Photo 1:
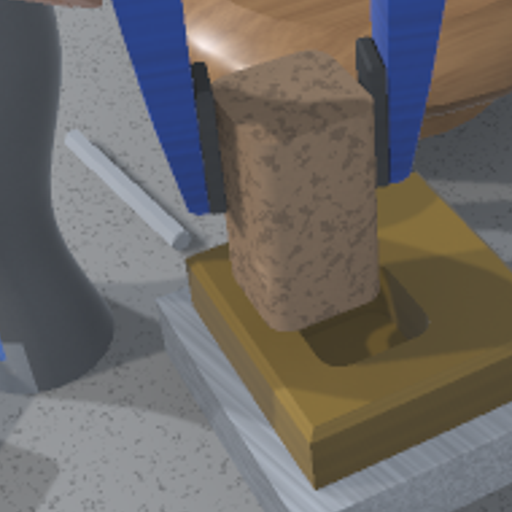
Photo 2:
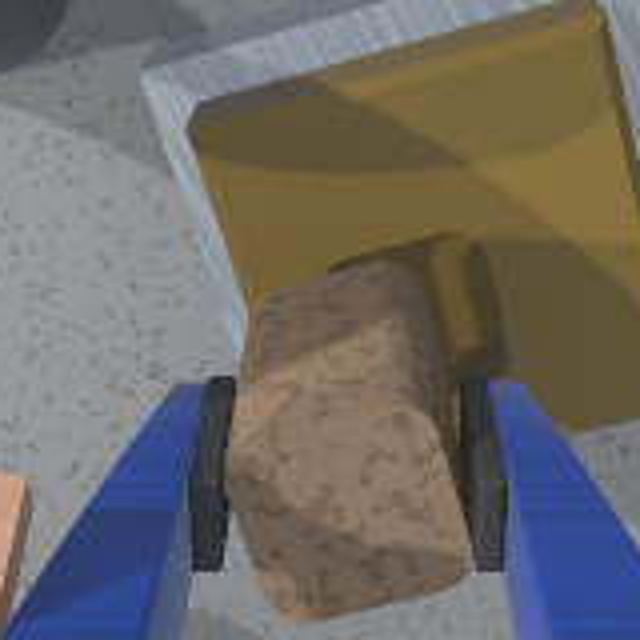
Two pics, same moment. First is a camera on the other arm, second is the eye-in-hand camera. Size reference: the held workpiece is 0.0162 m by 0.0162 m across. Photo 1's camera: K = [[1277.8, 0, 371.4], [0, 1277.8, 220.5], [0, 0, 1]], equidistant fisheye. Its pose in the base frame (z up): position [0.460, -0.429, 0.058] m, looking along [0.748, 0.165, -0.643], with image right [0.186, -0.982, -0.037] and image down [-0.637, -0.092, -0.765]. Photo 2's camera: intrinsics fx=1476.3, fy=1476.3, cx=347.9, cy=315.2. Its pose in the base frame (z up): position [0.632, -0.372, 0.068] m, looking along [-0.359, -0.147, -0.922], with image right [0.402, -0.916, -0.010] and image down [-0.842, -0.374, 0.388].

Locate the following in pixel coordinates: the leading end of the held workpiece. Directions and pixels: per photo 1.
[305, 279]
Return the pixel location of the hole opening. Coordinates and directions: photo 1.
[355, 313]
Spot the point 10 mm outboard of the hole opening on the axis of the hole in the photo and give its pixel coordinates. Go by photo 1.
[351, 259]
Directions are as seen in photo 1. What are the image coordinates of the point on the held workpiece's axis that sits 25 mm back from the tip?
[292, 126]
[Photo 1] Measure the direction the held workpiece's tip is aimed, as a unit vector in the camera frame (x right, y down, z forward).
[0.03, 0.77, 0.64]
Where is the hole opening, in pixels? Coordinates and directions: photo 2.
[416, 323]
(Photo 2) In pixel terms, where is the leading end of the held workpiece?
[349, 354]
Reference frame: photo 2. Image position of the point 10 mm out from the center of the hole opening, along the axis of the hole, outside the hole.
[419, 366]
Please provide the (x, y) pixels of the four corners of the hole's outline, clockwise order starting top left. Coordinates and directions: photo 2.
[309, 268], [478, 223], [519, 376], [357, 417]
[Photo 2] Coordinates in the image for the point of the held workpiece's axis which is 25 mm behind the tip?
[349, 487]
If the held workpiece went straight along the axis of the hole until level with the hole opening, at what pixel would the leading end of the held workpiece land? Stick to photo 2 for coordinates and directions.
[350, 321]
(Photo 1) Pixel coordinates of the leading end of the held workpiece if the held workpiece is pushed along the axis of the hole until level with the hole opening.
[309, 321]
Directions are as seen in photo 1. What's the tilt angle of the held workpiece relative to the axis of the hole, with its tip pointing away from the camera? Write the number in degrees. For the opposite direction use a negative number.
0
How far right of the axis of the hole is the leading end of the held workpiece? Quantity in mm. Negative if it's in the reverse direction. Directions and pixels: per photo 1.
-6
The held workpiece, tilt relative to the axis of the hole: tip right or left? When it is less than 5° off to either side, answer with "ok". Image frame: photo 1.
ok
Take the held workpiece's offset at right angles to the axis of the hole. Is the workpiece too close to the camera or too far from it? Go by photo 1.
Too close
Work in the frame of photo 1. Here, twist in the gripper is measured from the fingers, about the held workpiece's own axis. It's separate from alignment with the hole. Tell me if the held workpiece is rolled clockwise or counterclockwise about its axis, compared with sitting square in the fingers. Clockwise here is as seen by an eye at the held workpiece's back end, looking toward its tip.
Counterclockwise
